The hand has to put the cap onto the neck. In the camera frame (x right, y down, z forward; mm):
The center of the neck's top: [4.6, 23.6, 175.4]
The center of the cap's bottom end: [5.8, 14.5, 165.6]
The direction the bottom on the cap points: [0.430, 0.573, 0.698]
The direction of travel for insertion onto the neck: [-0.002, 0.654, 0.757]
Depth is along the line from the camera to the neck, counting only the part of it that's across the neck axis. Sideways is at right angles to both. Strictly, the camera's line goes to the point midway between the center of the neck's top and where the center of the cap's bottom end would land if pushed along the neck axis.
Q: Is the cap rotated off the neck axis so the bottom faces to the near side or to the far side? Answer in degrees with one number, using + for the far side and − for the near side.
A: 3
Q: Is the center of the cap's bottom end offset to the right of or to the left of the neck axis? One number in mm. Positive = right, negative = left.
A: 1.1
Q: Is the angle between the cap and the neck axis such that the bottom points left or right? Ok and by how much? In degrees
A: 25° right
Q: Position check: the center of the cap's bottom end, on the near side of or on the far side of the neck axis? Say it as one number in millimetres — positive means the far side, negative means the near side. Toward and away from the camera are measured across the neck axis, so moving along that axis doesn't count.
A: 0.5
